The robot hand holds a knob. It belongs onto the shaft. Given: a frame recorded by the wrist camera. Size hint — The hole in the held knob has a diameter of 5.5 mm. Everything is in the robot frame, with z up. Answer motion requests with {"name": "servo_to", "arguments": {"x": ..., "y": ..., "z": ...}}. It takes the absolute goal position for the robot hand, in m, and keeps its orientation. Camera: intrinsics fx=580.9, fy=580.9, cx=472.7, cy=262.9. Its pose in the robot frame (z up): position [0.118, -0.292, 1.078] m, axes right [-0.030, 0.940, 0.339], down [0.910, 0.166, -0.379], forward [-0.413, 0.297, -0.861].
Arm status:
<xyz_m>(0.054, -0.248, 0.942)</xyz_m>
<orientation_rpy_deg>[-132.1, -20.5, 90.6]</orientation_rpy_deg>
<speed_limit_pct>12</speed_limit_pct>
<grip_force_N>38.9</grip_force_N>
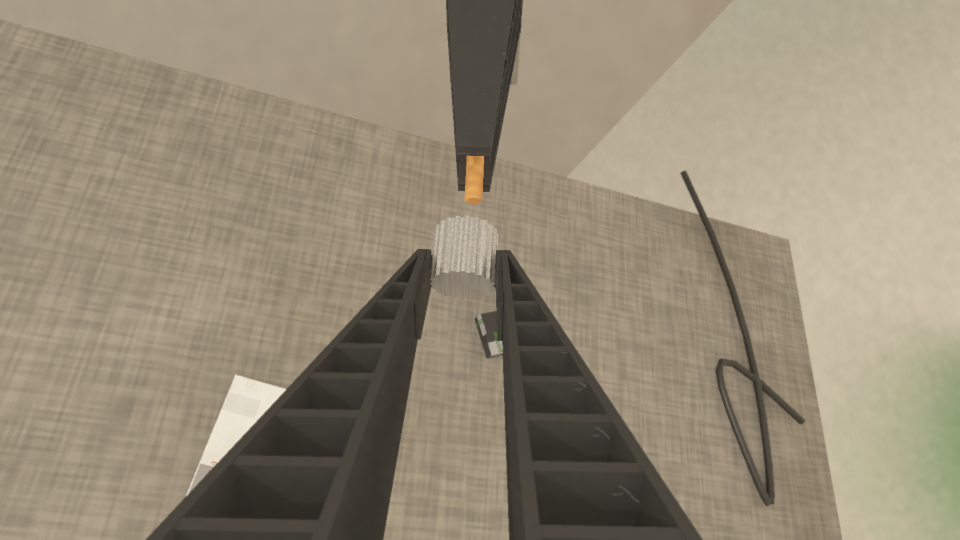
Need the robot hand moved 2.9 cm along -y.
{"name": "servo_to", "arguments": {"x": 0.054, "y": -0.277, "z": 0.942}}
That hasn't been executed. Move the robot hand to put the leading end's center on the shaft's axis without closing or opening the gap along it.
{"name": "servo_to", "arguments": {"x": 0.054, "y": -0.245, "z": 0.939}}
